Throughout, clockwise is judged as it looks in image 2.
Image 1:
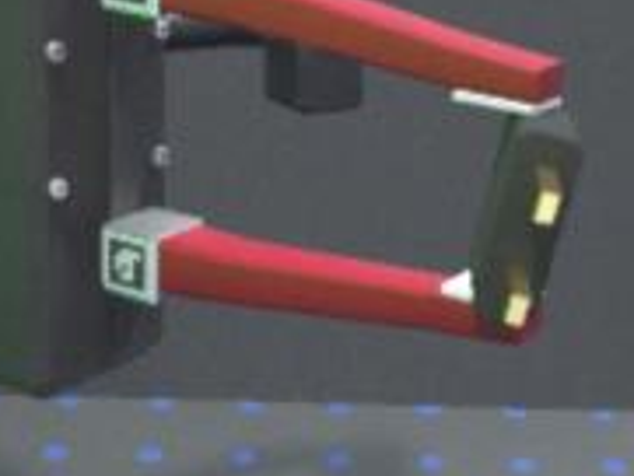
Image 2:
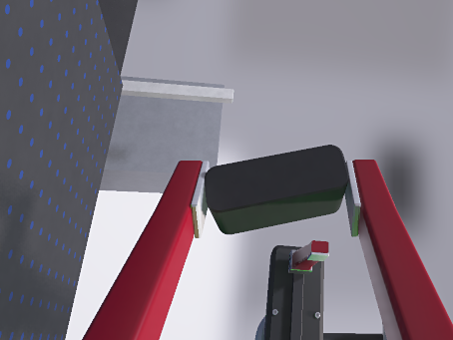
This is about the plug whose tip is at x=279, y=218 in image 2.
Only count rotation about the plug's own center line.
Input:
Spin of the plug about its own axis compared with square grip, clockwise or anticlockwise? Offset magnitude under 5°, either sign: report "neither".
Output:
Anticlockwise
